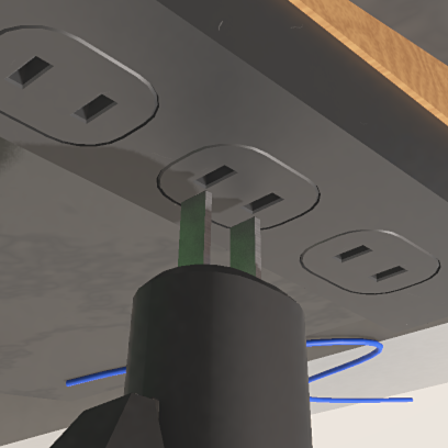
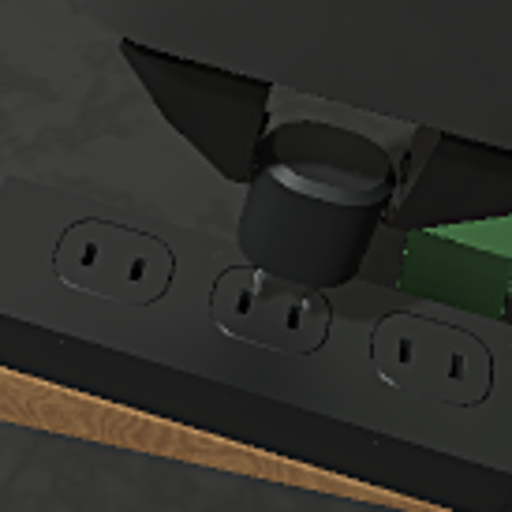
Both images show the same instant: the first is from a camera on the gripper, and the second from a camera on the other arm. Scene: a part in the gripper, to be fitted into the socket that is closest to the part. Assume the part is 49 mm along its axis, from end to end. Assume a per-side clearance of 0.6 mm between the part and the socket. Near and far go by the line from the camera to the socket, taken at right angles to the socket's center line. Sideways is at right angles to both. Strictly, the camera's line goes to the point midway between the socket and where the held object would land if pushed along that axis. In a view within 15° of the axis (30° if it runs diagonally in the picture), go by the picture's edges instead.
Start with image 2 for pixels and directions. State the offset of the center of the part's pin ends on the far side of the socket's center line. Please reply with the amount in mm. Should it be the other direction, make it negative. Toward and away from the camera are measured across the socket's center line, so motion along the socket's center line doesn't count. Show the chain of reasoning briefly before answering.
Image 2: tip at (281, 293), socket at (270, 308)
Image 1: tip at (221, 209), socket at (239, 190)
Let g be the gap along the axis, d the offset away from image 2's camera, and s the offset to the right in image 2
s ≈ 1.3 mm
In image 2 it looks 4.5 mm out along the axis: 0.64 g + 0.77 d = 4.5
In image 1 it looks -3.3 mm across the axis (right is positive): -0.78 d - 0.63 s = -3.3
Solving: g = 3.2 mm, d = 3.2 mm
Answer: 3.2
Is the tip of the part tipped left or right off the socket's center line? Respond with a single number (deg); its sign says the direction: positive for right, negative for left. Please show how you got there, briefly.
Tip at (281, 293)
30 mm back along its center line: (310, 213)
If it were straight, that would be at (310, 213)
The difference has a component of 0.0 px left
At about 4.39 px/mm, that's 0.0 / 4.39 = 0.0 mm
Its rear end leans asin(0.0 / 30) = 0° that way
Answer: 0
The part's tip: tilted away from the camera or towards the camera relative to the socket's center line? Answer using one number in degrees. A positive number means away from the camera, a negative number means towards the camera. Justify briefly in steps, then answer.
Tip at (281, 293)
30 mm back along its center line: (310, 213)
If it were straight, that would be at (310, 213)
The difference has a component of 0.0 px away from the camera
At about 3.08 px/mm, that's 0.0 / 3.08 = 0.0 mm
Its rear end leans asin(0.0 / 30) = 0° that way
Answer: 0
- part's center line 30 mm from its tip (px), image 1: (218, 381)
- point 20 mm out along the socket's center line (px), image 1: (239, 295)
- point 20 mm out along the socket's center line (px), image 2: (288, 257)
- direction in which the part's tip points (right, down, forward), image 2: [-0.12, 0.70, 0.70]
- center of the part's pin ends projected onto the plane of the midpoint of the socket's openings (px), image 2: (278, 301)
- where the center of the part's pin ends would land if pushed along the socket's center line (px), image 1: (221, 193)
